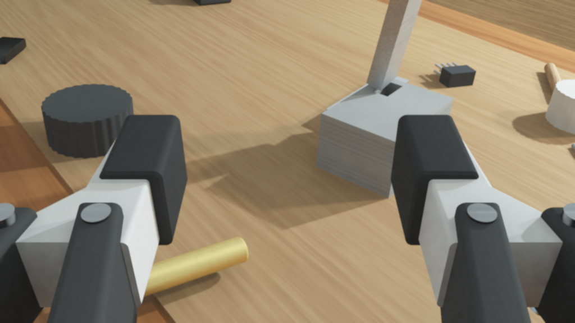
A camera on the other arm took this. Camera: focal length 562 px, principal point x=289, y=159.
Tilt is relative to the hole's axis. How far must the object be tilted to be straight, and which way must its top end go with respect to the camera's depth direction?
13 degrees, top end away from the camera
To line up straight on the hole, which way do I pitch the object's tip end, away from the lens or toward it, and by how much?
Toward the lens, 13°
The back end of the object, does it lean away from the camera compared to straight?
No
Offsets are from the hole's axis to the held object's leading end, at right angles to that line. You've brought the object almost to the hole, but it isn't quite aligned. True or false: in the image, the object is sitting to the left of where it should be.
True
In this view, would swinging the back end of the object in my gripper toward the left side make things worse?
No
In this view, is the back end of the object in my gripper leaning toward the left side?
No
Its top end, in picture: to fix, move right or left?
left
